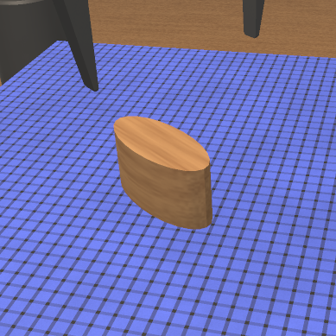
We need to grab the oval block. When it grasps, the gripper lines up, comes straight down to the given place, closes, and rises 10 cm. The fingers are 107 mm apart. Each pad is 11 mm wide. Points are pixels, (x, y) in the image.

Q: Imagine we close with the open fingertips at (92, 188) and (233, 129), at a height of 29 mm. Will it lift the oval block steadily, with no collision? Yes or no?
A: Yes
